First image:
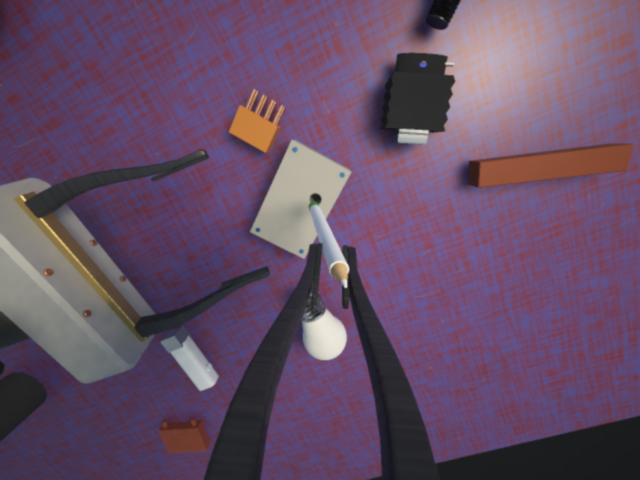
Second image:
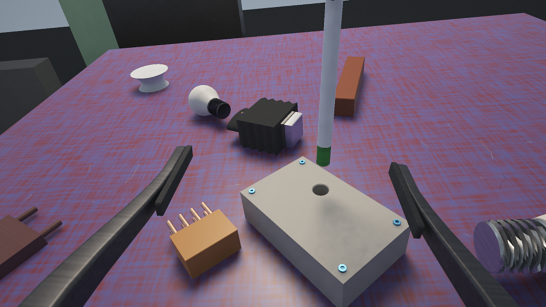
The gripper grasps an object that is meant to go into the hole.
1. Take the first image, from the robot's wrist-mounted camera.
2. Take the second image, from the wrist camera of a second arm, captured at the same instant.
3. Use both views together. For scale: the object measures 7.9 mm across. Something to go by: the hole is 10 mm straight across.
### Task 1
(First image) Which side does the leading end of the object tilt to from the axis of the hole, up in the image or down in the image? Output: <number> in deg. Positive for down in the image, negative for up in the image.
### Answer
-1

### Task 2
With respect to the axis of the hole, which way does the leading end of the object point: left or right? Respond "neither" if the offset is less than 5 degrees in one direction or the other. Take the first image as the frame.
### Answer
Left

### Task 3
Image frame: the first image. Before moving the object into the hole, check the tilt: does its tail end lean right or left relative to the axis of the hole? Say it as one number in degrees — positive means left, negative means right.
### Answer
-9

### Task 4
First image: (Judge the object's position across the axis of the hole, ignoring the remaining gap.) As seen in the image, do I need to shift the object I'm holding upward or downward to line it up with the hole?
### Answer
upward

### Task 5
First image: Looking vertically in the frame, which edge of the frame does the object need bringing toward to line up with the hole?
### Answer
The top edge

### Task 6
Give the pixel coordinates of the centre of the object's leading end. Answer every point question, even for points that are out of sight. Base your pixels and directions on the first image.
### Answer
(313, 206)

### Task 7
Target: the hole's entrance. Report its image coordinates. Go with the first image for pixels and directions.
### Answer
(315, 199)

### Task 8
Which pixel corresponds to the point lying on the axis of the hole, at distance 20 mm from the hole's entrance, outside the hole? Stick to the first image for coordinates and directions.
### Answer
(313, 204)

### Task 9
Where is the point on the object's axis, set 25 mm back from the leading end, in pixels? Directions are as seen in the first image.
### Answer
(316, 214)

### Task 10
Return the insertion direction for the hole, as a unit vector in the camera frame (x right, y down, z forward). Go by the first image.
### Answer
[0.05, -0.33, 0.94]

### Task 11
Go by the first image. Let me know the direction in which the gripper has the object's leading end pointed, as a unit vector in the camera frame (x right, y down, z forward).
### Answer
[-0.10, -0.34, 0.93]

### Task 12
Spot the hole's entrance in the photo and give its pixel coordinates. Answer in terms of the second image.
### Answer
(320, 189)

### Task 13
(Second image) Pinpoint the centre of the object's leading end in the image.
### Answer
(322, 164)

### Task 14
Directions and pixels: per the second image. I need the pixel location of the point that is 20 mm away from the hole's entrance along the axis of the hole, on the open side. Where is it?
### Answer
(320, 163)

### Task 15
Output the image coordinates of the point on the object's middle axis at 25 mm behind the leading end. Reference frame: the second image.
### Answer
(325, 124)

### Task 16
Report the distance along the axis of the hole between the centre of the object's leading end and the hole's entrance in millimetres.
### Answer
20.1 mm

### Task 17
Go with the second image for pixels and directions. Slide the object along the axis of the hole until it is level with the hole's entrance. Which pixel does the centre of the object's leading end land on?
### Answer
(323, 190)

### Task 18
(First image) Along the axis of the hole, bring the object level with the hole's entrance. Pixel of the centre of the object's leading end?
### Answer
(315, 201)

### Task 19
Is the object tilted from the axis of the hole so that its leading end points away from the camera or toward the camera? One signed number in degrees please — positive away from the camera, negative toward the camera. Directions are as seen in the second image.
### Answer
-8
